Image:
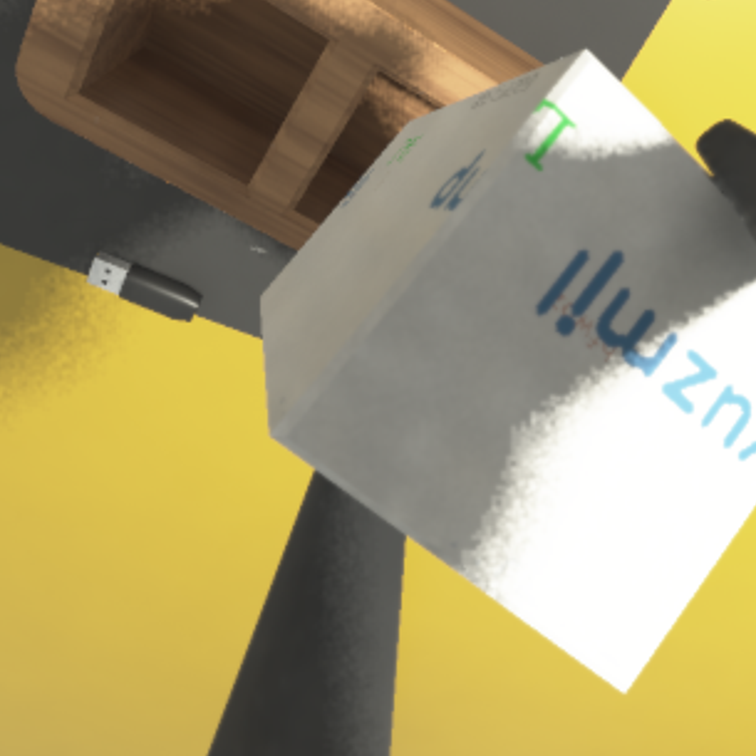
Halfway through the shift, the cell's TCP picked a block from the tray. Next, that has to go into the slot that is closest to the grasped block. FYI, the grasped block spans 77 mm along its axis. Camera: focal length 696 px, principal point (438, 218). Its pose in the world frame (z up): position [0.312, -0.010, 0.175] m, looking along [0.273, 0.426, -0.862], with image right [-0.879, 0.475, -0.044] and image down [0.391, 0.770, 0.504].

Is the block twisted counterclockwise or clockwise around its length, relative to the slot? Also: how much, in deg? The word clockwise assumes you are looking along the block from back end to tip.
11° clockwise
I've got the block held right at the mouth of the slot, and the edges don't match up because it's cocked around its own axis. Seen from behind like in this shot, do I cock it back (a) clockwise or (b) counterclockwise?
b
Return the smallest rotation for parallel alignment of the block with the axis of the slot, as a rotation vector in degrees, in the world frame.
[-15, 29, 0]
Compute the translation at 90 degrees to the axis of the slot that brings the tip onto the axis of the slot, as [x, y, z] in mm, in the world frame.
[6.0, 0.2, 0.0]
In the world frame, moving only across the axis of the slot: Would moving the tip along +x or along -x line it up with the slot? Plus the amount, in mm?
6.0 mm +x
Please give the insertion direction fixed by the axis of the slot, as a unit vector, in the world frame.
[0.00, 0.00, -1.00]
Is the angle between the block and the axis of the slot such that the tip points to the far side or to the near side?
Far side
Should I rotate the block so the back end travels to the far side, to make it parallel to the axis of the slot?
Yes
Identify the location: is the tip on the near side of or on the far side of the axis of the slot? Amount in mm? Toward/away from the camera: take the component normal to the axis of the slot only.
3.7 mm to the near side
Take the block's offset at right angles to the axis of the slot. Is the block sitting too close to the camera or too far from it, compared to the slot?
Too close
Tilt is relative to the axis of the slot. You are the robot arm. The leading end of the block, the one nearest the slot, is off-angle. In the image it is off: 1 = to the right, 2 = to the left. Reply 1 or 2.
2
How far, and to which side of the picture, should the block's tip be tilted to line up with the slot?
13° to the right
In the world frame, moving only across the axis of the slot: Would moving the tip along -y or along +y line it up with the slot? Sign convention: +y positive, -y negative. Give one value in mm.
0.2
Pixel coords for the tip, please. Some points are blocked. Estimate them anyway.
(419, 278)
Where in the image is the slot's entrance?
(410, 193)
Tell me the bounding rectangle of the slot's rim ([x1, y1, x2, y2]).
[291, 73, 536, 293]
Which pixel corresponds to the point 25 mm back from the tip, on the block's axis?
(454, 297)
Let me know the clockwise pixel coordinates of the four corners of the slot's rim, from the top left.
(378, 73), (536, 170), (438, 293), (291, 214)
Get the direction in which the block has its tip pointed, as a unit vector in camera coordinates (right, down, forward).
[-0.26, -0.04, 0.97]
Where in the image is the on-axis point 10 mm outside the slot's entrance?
(407, 212)
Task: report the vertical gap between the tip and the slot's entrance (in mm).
41.7
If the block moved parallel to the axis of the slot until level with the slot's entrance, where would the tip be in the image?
(431, 182)
